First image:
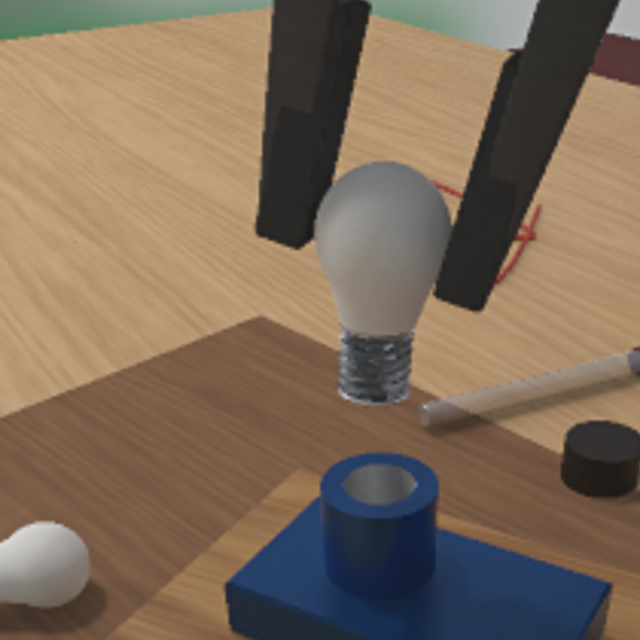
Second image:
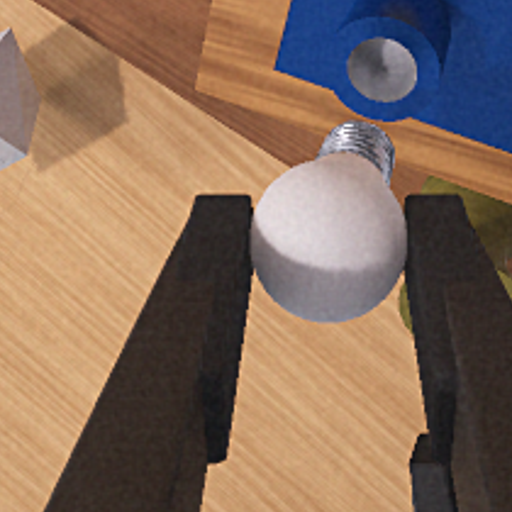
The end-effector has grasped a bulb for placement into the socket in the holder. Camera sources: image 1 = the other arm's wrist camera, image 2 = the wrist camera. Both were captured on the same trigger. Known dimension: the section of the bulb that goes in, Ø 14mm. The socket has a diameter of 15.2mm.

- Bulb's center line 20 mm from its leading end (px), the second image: (339, 207)
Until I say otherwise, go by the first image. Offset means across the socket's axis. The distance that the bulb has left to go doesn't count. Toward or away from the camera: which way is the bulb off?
Toward the camera
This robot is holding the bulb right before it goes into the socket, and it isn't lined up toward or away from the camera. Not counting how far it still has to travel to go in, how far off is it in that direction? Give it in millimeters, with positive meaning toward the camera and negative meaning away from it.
+5 mm
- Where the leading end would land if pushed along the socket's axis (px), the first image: (374, 497)
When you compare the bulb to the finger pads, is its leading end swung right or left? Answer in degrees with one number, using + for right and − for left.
11.6
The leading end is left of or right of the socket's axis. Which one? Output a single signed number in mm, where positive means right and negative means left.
-1
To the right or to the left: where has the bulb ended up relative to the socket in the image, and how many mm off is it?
To the left, 1 mm
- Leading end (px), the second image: (359, 152)
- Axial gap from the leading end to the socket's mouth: 24 mm
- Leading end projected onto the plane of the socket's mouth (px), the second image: (382, 92)
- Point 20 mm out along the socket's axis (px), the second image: (362, 117)
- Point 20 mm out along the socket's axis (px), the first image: (378, 399)
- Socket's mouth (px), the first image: (379, 483)
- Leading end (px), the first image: (373, 393)
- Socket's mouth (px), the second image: (381, 70)
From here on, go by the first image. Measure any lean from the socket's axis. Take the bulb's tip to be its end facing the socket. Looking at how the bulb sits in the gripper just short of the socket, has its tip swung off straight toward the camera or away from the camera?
Its tip has swung 5.2° toward the camera.
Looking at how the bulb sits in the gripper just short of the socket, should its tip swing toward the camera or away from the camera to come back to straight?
Its tip should swing 5.2° away from the camera.
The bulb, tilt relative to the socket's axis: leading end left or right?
Left
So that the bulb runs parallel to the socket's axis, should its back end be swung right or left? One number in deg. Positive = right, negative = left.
-4.2
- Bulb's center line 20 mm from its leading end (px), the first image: (380, 289)
